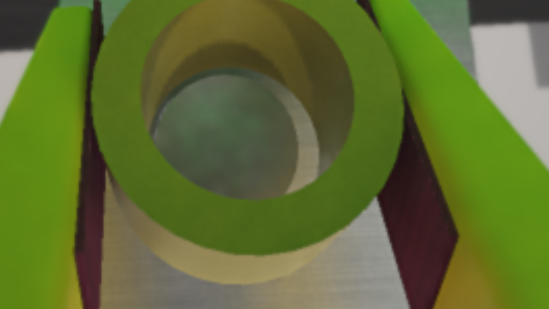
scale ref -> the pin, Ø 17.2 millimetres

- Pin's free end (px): [226, 148]
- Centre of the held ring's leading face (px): [232, 148]
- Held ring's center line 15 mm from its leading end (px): [243, 103]
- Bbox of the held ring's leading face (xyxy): [108, 33, 358, 284]
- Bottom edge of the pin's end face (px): [227, 224]
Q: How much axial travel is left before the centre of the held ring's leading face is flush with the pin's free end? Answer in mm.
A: Hard to tell when looking along the axis: roughly 0 to 9 mm. A look from the side would help.
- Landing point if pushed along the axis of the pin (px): [227, 145]
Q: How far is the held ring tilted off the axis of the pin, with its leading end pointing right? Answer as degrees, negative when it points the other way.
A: 1
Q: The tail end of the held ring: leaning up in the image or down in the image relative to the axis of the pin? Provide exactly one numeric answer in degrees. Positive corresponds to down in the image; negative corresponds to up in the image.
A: -18
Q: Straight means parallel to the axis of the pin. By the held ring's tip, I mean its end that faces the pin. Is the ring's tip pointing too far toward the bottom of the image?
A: Yes
